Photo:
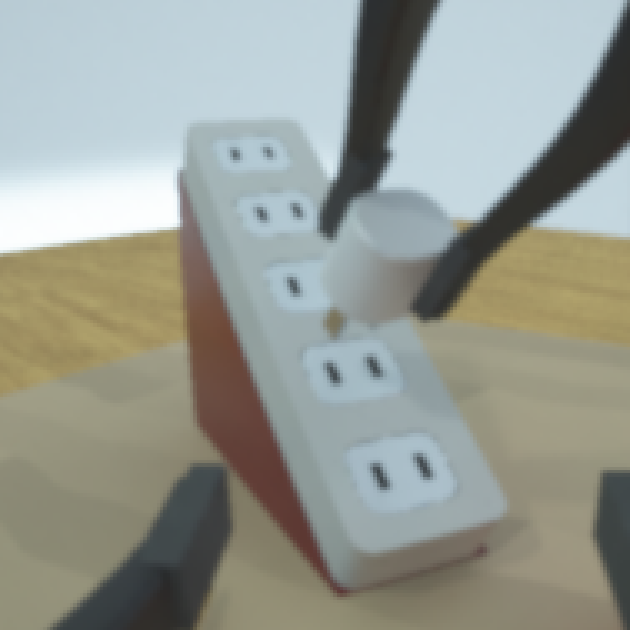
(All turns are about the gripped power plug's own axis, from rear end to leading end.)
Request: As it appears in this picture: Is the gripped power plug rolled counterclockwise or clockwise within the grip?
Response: Clockwise
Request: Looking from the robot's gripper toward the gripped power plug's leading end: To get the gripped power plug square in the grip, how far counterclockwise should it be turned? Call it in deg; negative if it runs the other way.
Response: +19
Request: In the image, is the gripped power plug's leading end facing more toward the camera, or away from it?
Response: Away
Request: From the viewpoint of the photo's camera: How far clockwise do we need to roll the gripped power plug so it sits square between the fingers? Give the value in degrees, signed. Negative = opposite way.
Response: -19
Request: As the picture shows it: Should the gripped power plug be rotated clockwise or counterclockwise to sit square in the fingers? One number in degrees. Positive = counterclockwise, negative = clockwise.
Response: +19
